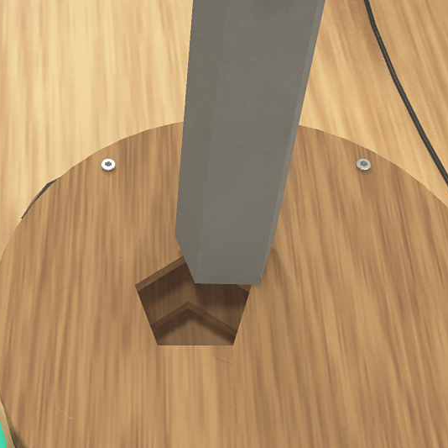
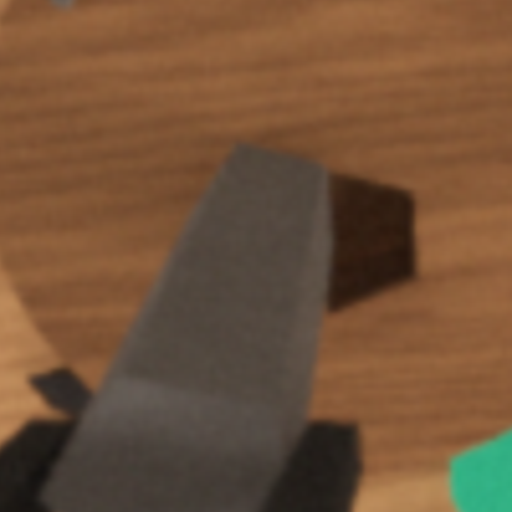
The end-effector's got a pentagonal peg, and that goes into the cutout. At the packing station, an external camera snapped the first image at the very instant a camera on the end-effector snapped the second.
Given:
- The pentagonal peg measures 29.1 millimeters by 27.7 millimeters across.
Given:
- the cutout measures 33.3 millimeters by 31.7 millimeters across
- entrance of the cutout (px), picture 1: (193, 301)

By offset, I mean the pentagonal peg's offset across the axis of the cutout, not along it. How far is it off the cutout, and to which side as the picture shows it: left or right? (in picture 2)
16.8 mm to the left

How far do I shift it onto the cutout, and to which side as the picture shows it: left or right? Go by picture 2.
16.8 mm to the right
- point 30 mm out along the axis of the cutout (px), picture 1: (198, 238)
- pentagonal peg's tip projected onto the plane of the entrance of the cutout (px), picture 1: (224, 254)
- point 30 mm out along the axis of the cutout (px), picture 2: (352, 288)
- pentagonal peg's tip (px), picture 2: (268, 208)
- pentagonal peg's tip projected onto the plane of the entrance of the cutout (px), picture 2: (268, 204)

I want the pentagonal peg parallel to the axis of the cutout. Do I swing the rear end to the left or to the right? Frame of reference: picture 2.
right

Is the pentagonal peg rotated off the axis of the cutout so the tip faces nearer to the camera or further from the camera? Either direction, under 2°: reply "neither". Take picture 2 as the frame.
neither

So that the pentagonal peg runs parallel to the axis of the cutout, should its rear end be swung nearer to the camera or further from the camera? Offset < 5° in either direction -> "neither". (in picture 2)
neither

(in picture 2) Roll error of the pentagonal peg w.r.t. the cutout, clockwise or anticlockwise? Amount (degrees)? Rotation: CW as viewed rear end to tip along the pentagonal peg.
0.7° clockwise
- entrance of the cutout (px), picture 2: (349, 240)
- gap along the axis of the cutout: 2.9 mm
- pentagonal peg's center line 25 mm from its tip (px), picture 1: (233, 191)

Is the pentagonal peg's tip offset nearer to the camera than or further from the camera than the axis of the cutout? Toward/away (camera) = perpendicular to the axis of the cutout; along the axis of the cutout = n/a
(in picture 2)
nearer
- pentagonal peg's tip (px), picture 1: (225, 249)
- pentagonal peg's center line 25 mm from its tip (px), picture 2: (256, 243)
